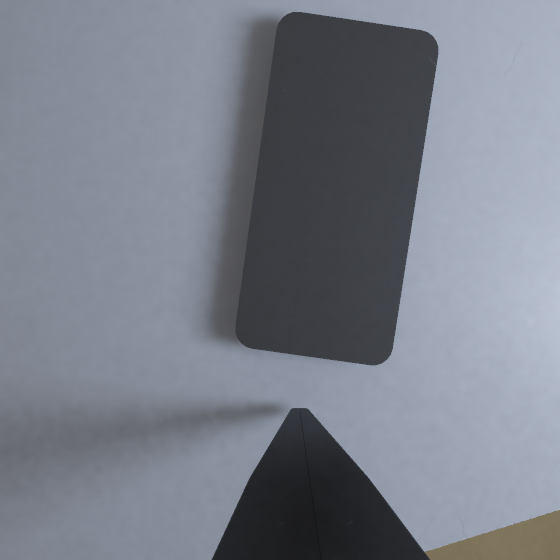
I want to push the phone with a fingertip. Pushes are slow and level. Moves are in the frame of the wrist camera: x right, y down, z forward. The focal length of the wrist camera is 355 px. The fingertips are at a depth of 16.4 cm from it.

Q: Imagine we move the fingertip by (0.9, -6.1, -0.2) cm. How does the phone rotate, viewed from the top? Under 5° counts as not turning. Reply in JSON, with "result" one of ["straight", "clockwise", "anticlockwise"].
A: {"result": "straight"}
